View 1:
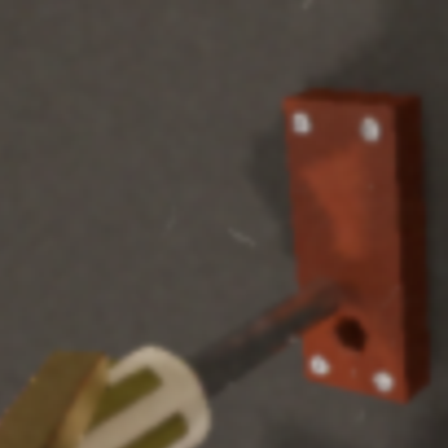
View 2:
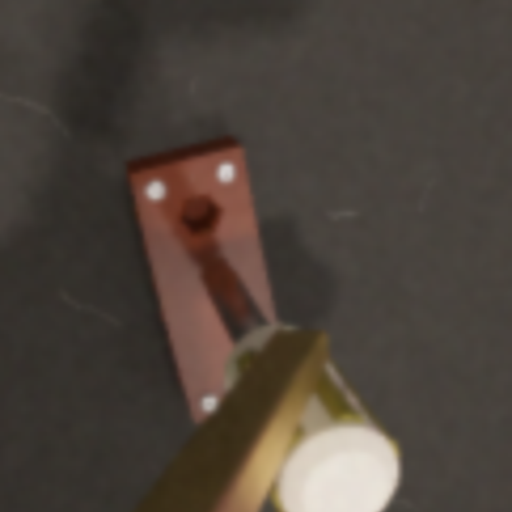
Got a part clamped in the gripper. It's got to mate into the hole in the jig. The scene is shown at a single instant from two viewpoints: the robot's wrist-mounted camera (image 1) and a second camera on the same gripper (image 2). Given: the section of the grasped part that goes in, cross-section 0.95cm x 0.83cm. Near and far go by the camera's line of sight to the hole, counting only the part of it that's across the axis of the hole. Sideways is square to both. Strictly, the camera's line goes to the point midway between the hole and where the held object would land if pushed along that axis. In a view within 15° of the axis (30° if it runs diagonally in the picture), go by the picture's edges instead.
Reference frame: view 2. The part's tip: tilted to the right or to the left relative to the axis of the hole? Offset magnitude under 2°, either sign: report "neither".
neither
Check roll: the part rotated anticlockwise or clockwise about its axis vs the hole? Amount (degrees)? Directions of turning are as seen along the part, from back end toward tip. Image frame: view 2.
Unclear from this view: probably between 29° clockwise and 0°. A closer look or another angle would help.
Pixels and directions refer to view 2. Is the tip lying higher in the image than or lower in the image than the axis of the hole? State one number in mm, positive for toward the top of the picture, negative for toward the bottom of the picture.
-13.8
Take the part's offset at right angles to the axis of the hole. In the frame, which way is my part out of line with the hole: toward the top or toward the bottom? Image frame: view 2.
bottom
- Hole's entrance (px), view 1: (348, 335)
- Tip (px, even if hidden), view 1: (330, 293)
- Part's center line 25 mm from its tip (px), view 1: (266, 333)
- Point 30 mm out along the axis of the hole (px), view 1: (276, 387)
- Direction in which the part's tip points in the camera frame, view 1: [0.49, -0.33, 0.81]
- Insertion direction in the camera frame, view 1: [0.49, -0.33, 0.81]
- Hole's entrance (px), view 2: (200, 216)
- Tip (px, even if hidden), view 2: (216, 272)
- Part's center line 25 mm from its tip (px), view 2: (237, 310)
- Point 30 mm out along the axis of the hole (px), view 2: (223, 256)
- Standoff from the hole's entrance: 6.0 mm
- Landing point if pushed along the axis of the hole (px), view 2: (211, 264)
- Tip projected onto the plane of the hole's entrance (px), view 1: (344, 284)
